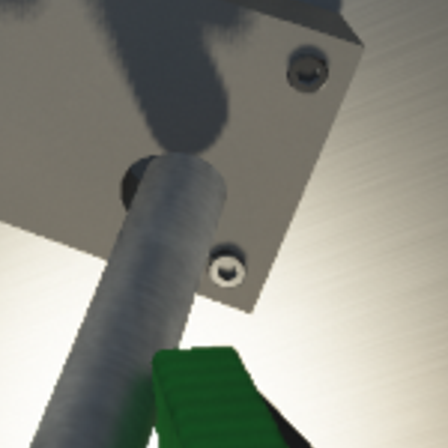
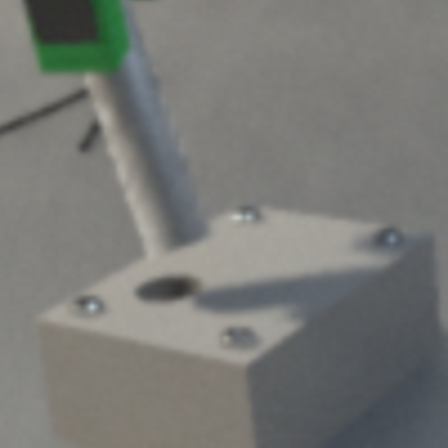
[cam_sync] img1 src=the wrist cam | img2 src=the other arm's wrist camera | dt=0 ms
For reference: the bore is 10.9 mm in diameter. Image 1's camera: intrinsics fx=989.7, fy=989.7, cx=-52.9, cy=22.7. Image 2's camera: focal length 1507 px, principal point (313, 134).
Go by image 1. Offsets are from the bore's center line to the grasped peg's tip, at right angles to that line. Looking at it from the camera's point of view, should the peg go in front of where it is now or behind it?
behind

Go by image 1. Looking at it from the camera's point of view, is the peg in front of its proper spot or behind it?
front

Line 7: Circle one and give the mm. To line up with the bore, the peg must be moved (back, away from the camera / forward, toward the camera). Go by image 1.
Back, away from the camera, 4.5 mm

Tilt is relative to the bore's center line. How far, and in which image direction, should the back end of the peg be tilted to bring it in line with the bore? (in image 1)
13° to the right

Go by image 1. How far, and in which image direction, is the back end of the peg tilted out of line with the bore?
13° to the left

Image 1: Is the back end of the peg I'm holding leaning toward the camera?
No.

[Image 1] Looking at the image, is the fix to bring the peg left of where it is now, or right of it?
The fix is to bring it left.

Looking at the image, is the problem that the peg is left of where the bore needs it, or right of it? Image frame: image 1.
It's right of it.

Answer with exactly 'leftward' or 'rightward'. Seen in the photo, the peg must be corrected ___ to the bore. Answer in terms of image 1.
leftward
